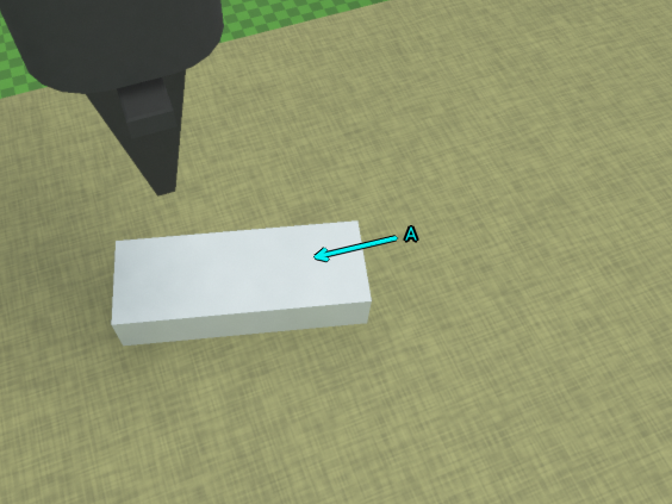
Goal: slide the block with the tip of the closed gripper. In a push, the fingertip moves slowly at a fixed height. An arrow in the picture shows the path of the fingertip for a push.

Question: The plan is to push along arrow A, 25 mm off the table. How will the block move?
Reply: It slides along with almost no turn.
